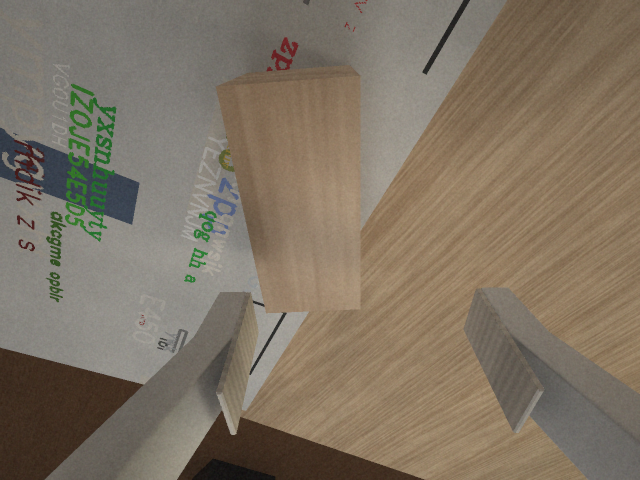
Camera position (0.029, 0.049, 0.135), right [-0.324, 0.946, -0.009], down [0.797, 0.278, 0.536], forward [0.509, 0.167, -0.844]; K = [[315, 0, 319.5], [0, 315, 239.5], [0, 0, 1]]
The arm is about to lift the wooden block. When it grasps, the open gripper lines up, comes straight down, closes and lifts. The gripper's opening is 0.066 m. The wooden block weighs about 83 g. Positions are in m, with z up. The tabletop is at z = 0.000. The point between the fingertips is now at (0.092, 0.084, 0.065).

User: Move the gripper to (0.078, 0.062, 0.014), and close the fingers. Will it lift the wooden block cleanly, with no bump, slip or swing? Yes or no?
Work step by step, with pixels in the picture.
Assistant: Open fingertips: (233, 187) and (393, 183)
Their height above the table: 0.014 m
Way in: clear.
The fingers overlap it by 0.028 m from their tips.
Width at the pads: 0.038 m
Once gripped, the pads press on it head-on.
Weight: about 83 g
Center of mass: (305, 194), 0.001 m horizontally from the middle of where it's gripped
The pads can hold that.
Answer: Yes

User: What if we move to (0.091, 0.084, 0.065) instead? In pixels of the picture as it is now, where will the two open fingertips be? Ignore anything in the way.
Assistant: (257, 310) and (471, 307)

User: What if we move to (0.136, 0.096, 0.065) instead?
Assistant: (261, 396) and (432, 395)

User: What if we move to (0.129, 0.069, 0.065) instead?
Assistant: (192, 371) and (374, 369)

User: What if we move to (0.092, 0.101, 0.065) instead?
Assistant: (308, 325) and (517, 322)
